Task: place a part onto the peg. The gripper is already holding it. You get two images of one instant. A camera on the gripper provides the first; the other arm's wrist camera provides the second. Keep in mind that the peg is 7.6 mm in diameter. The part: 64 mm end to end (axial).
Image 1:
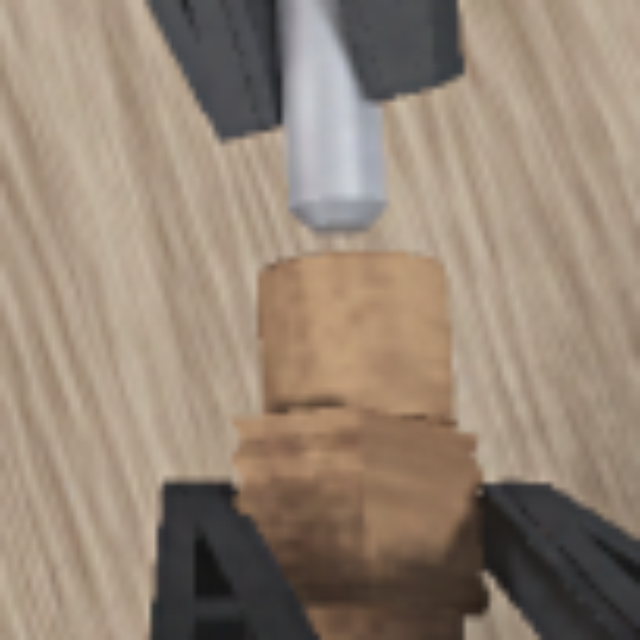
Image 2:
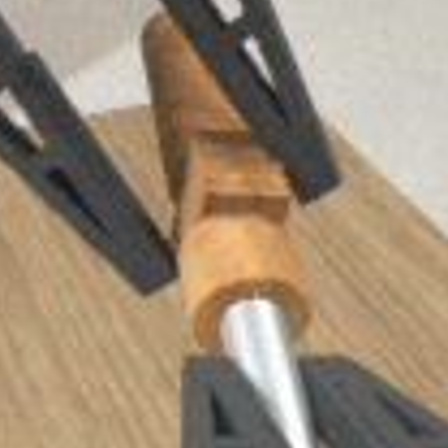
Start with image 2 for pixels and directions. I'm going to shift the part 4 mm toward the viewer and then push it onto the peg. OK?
Yes. It's already straight, so go ahead.
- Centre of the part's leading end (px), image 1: (350, 271)
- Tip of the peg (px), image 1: (339, 229)
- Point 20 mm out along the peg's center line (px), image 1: (355, 481)
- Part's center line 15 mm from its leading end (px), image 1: (360, 456)
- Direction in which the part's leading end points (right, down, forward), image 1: [0.02, -0.97, 0.25]
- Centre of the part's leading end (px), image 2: (250, 321)
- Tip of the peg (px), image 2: (249, 312)
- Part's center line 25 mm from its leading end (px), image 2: (220, 193)
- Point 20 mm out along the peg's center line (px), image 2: (222, 205)
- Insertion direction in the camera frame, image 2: [-0.03, 0.62, -0.78]
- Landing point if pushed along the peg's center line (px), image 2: (254, 336)
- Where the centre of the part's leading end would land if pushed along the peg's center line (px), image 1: (348, 241)
